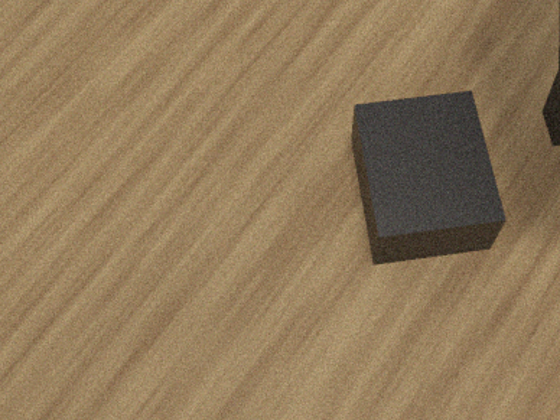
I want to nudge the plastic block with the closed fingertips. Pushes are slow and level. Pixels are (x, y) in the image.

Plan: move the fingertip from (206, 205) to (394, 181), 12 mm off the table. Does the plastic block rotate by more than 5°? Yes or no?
No
